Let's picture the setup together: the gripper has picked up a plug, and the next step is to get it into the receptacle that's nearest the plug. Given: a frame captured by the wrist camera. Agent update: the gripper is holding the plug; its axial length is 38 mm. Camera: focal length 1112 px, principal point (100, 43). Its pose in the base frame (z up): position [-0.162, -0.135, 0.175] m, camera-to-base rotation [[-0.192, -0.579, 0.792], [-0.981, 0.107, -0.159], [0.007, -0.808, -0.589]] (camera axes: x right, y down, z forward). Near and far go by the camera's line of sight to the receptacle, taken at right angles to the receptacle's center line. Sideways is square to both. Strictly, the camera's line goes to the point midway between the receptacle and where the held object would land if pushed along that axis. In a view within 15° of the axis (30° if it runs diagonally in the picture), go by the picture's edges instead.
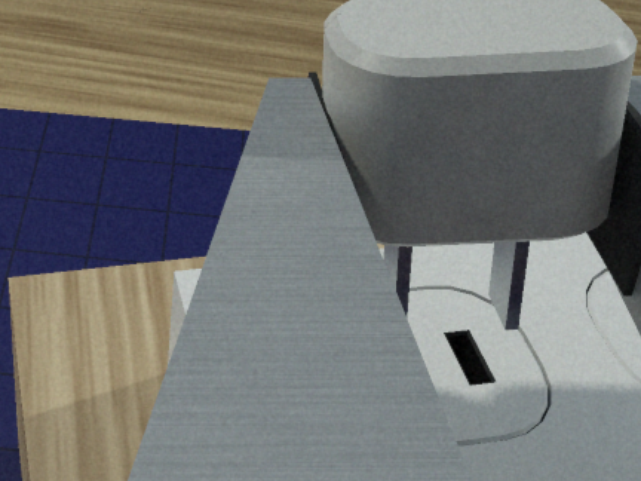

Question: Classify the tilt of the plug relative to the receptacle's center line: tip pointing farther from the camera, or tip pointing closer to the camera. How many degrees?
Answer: 7° closer
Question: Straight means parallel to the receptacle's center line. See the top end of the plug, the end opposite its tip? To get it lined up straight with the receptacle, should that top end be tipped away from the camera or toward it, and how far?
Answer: Toward the camera, 7 degrees.
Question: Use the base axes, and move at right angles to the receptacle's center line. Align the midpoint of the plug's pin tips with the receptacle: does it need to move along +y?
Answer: no
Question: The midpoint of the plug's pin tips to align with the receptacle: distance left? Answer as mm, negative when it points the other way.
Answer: 1.4
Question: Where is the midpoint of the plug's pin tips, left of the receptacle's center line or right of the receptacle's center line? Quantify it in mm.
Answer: 1.4 mm right
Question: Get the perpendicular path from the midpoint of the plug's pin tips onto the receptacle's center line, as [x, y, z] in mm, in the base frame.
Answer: [4.1, -1.3, 0.0]
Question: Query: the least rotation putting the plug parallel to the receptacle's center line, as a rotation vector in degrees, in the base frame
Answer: [2, -10, 0]
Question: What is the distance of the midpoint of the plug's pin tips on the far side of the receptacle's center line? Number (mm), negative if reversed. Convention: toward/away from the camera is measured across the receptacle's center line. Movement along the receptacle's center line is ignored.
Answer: -4.1
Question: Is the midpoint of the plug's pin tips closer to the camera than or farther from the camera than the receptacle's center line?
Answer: closer
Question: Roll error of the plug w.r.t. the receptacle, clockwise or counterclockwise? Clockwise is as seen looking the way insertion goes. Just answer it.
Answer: clockwise
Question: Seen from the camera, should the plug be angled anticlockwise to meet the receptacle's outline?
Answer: Yes
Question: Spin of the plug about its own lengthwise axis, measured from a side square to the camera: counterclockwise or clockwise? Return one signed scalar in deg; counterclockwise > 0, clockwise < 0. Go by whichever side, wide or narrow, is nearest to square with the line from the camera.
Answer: 18
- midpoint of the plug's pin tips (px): (447, 316)
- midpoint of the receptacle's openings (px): (422, 362)
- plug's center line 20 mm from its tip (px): (461, 172)
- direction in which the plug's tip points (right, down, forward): [0.06, 0.89, 0.44]
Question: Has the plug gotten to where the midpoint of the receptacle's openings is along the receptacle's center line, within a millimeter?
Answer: no
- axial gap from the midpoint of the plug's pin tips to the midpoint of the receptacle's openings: 14.0 mm
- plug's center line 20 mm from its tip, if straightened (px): (483, 191)
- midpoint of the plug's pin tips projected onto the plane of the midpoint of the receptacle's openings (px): (426, 391)
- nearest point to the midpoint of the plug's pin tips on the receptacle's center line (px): (443, 288)
